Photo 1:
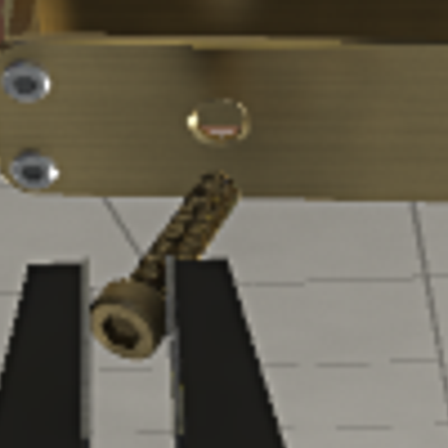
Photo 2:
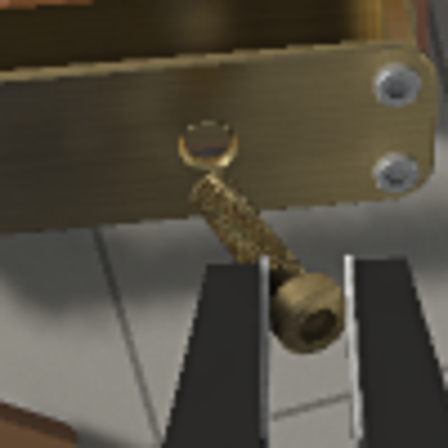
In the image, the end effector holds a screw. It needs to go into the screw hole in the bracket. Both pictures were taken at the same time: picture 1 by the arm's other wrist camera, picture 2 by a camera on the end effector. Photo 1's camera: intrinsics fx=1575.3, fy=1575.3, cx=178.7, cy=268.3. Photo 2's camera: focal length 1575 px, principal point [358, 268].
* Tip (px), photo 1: [219, 190]
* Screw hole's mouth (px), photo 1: [220, 122]
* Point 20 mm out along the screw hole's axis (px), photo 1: [215, 215]
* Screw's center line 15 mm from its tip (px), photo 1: [171, 259]
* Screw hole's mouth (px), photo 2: [208, 145]
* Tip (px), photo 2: [211, 191]
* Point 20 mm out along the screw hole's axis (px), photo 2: [218, 239]
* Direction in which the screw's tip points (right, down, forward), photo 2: [-0.48, -0.56, 0.67]
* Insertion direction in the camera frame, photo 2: [-0.13, -0.64, 0.76]
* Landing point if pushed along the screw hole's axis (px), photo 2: [205, 134]
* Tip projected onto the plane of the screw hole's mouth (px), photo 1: [221, 133]
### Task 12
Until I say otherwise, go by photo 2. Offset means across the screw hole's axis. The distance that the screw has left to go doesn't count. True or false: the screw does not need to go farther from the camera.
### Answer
False
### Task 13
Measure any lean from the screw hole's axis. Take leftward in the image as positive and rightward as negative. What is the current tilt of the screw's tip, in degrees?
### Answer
21.2°
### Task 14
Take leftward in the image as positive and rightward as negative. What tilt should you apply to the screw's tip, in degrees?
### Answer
-21.2°
